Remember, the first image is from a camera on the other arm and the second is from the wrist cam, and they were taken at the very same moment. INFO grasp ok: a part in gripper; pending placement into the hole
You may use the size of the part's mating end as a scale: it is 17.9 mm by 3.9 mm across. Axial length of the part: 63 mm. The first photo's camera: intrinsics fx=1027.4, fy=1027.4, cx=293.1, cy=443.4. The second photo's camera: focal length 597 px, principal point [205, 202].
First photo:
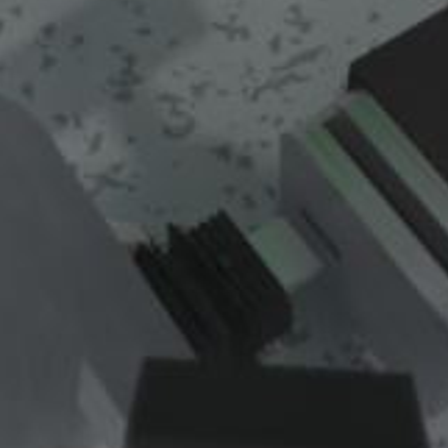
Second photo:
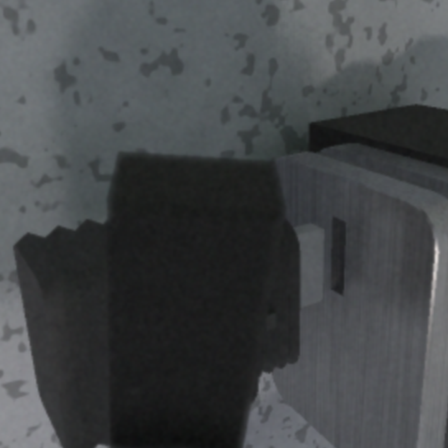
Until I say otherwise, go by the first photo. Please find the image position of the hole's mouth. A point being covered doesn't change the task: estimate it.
[320, 233]
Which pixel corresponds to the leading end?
[301, 243]
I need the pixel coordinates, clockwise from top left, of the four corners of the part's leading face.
[283, 216], [320, 263], [320, 270], [283, 224]
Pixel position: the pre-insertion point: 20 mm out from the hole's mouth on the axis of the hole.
[257, 272]
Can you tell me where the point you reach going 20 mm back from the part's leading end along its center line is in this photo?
[239, 282]
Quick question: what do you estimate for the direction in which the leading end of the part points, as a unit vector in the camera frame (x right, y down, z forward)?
[0.82, -0.55, 0.19]
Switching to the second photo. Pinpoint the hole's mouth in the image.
[338, 256]
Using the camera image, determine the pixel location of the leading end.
[318, 261]
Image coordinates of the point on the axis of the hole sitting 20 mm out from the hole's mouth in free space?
[266, 278]
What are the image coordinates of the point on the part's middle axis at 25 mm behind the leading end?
[223, 291]
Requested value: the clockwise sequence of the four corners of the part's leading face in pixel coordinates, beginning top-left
[313, 224], [324, 229], [322, 298], [312, 291]
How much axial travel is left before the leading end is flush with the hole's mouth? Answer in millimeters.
5.8 mm
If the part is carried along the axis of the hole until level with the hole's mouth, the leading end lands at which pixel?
[338, 255]
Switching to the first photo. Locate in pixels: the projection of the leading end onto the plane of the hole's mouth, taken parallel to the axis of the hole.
[319, 232]
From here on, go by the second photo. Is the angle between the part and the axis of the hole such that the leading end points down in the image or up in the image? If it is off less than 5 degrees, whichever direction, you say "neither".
neither
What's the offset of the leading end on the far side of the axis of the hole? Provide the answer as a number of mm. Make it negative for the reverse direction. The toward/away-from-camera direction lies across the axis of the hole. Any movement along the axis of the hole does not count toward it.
-0.2
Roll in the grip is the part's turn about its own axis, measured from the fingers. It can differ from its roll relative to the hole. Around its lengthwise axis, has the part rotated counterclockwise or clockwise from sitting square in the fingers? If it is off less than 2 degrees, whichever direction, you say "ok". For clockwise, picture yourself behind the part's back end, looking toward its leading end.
Counterclockwise
